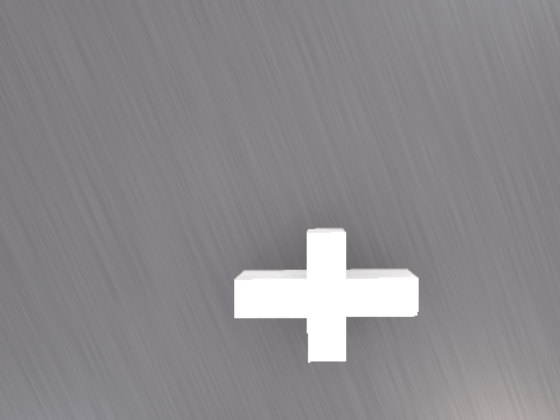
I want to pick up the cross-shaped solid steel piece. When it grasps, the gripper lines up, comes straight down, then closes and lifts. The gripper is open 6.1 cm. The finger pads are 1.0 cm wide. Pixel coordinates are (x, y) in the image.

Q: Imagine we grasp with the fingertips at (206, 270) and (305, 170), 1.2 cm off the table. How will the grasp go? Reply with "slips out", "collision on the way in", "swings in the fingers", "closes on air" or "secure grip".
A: closes on air
